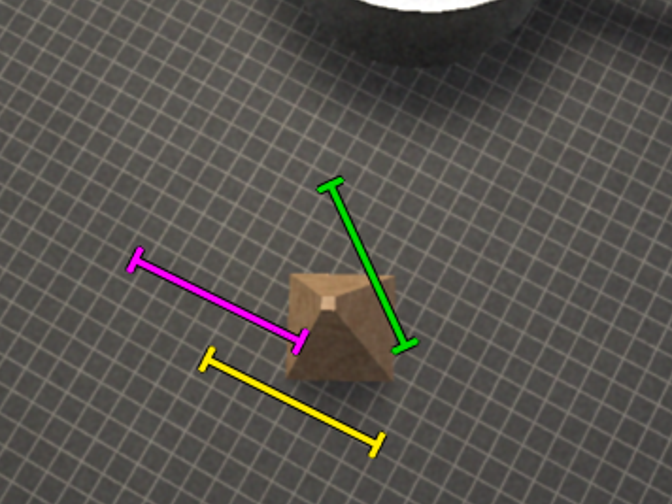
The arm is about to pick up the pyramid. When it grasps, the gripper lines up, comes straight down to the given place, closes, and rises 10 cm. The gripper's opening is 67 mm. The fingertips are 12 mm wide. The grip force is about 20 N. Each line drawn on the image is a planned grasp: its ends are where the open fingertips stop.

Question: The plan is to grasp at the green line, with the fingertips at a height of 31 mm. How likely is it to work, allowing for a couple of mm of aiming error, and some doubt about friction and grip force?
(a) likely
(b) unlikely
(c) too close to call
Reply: b
